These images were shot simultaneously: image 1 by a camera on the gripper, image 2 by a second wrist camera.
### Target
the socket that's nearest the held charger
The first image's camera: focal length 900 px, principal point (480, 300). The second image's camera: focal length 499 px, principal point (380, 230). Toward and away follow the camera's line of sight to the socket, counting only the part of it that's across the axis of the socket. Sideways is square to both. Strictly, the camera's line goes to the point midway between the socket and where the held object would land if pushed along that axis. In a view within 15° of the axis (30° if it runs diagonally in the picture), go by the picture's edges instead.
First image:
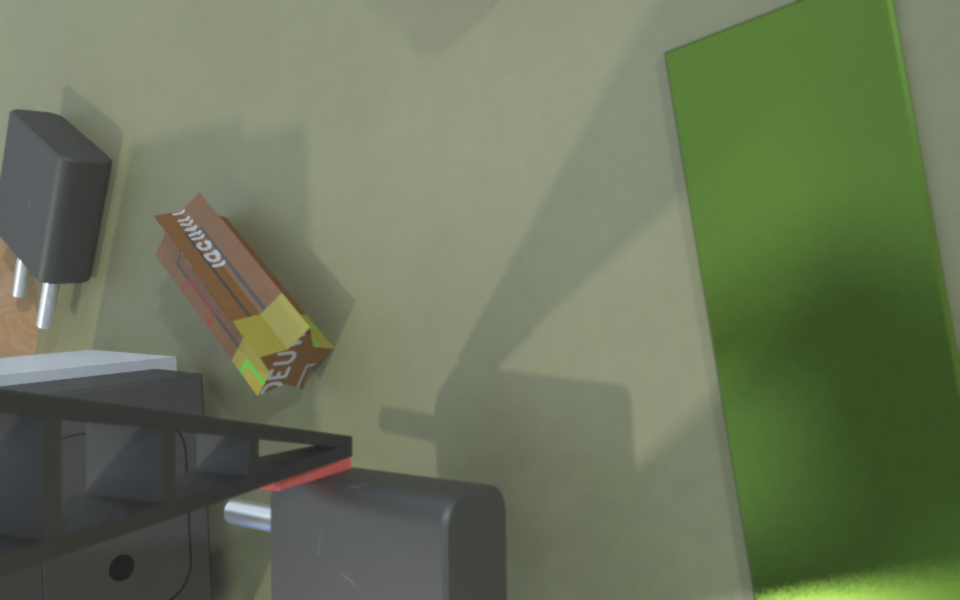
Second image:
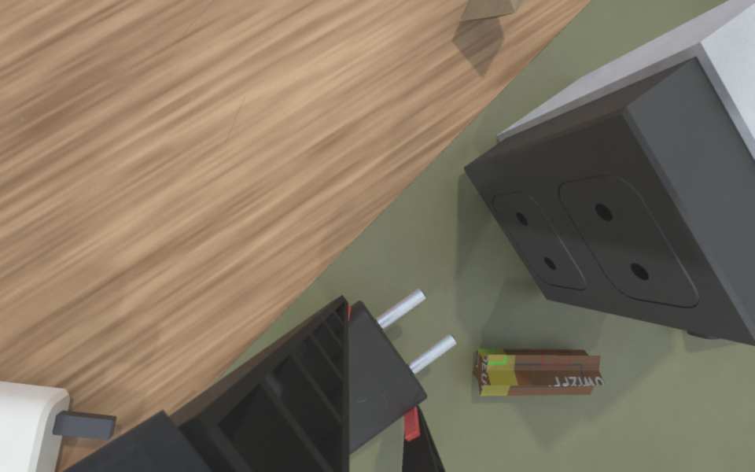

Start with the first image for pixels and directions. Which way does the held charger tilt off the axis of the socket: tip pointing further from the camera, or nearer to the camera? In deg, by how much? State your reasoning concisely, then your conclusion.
If it were straight, the held charger would be seen about 36° from end-on
It's seen about 41° from end-on
Its tail end leans 41 - 36 = 5° further from the camera, so its tip points nearer to the camera
Answer: nearer, 5 degrees
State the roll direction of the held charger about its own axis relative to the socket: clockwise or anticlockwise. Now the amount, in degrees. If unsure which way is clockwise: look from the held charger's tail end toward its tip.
clockwise, 3 degrees
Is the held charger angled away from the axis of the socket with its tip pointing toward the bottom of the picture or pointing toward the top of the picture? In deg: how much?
down, 4 degrees
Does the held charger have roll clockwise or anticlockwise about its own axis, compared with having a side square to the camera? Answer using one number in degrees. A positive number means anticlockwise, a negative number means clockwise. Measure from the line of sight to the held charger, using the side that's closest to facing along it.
23
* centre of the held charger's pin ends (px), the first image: (232, 564)
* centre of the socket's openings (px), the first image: (119, 523)
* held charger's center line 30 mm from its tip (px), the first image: (355, 594)
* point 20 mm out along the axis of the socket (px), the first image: (168, 540)
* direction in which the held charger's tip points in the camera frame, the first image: [-0.80, 0.02, 0.59]
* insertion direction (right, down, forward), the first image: [-0.74, 0.00, 0.67]
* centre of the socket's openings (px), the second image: (536, 241)
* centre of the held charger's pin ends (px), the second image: (438, 315)
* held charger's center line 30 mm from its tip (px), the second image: (365, 368)
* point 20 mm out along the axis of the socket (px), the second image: (492, 274)
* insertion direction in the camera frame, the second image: [0.81, -0.56, 0.18]
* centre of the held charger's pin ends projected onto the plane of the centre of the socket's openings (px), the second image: (536, 241)
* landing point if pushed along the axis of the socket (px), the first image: (117, 523)
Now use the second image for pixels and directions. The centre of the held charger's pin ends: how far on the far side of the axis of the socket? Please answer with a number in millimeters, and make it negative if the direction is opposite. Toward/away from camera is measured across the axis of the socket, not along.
-0.5
